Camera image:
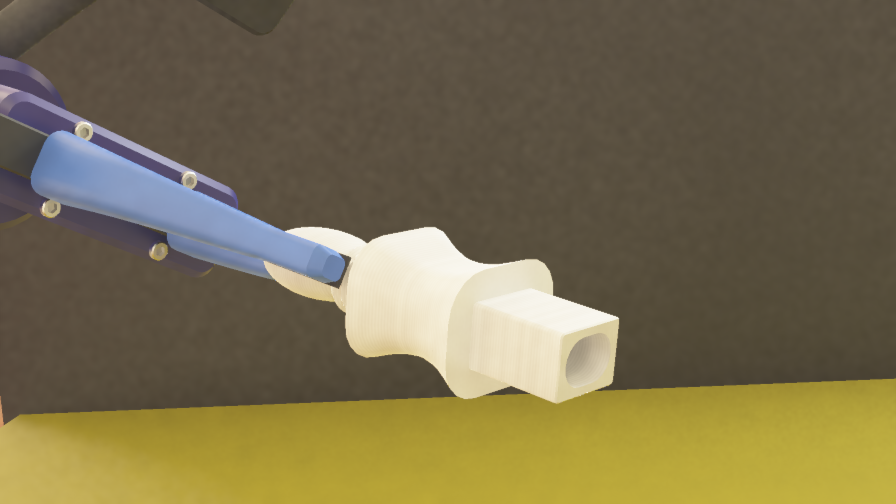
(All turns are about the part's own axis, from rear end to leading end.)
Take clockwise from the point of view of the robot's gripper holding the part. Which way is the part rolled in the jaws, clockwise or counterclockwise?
clockwise

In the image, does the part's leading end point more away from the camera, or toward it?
toward
